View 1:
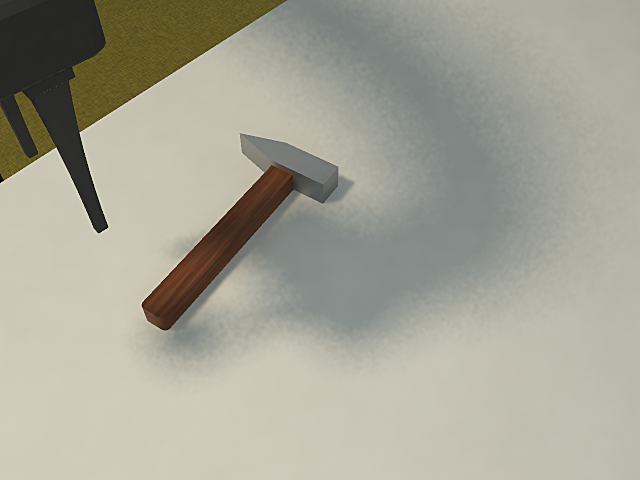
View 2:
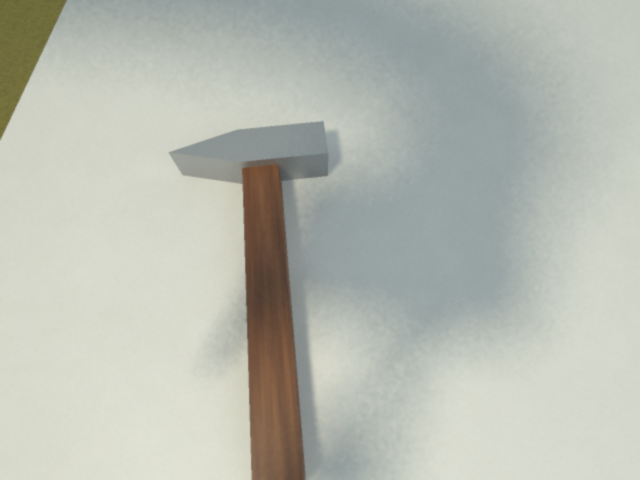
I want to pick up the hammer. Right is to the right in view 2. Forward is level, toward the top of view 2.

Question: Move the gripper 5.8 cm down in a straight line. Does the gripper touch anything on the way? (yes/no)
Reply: no
